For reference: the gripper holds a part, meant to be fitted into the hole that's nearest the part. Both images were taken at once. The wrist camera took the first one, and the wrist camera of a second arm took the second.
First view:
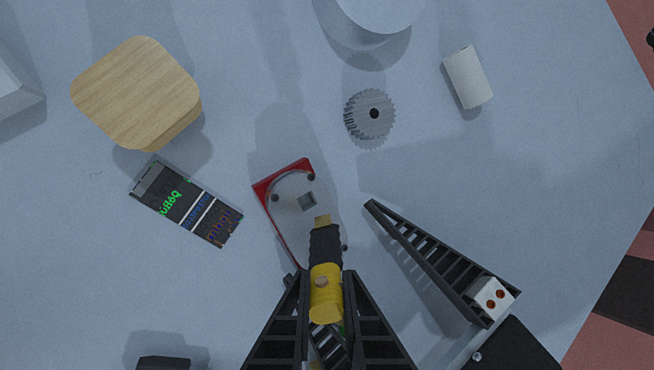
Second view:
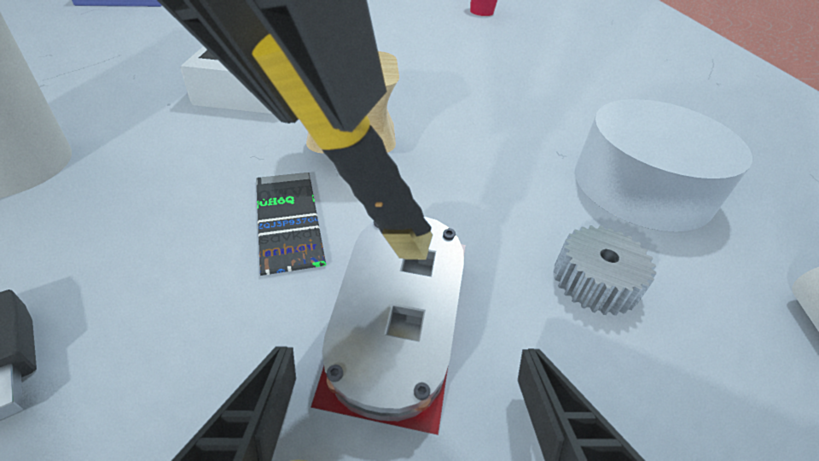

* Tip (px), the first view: [324, 221]
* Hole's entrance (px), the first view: [307, 201]
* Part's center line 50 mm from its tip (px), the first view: [326, 296]
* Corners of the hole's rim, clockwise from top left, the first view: [297, 199], [311, 190], [317, 204], [303, 212]
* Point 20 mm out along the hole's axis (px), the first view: [322, 212]
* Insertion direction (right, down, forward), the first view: [-0.40, -0.21, 0.89]
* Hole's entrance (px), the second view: [418, 260]
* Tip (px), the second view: [416, 247]
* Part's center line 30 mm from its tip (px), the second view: [362, 162]
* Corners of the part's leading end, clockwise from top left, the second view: [408, 235], [434, 235], [426, 260], [399, 259]
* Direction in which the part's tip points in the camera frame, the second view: [0.38, 0.61, 0.70]
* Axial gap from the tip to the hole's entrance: 16.0 mm
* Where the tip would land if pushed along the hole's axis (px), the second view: [414, 279]
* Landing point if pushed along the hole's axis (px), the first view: [312, 212]
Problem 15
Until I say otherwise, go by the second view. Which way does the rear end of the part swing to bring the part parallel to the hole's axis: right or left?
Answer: Right
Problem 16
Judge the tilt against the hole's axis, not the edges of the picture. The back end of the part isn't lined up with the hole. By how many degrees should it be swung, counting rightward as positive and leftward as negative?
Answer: +25°
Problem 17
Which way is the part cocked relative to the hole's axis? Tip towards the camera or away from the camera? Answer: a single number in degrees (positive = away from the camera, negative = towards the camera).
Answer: -2
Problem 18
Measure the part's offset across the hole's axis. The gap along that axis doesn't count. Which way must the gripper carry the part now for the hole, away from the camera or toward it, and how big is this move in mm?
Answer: Away from the camera, 6.5 mm.
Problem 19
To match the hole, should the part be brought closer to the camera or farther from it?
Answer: Farther
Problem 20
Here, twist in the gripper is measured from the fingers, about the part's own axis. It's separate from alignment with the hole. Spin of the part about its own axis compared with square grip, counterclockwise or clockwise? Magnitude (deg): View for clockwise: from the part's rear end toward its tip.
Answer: Counterclockwise, 17 degrees
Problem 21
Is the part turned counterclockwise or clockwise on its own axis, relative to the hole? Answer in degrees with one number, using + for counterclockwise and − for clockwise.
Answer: -6
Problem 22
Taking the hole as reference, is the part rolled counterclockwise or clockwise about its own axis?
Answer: Clockwise
